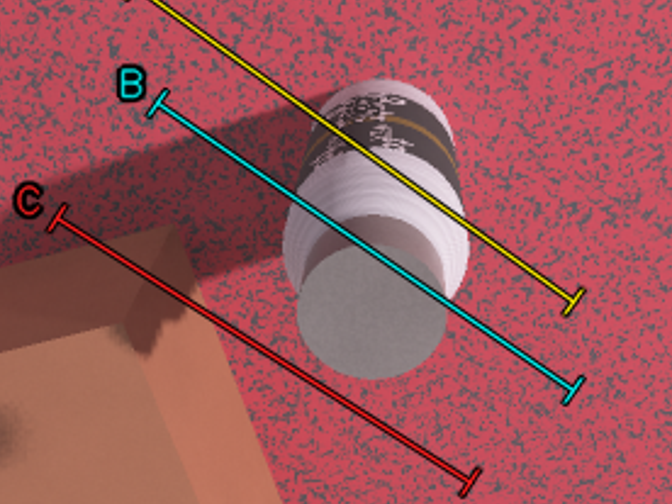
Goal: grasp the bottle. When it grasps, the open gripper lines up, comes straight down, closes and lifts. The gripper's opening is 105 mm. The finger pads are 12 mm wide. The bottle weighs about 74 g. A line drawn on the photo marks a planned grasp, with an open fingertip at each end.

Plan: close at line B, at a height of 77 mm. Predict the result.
It's held firmly, and lifts cleanly.
